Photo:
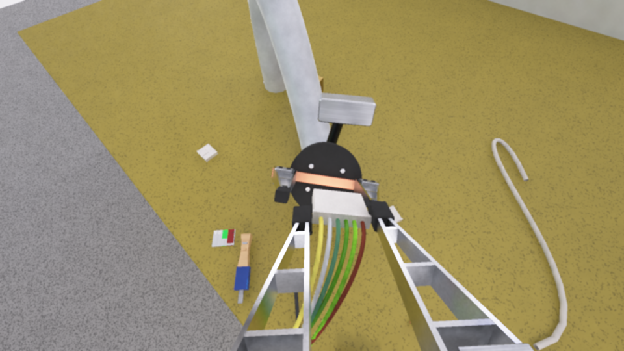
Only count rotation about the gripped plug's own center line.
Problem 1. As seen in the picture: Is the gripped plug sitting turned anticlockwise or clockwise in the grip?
clockwise
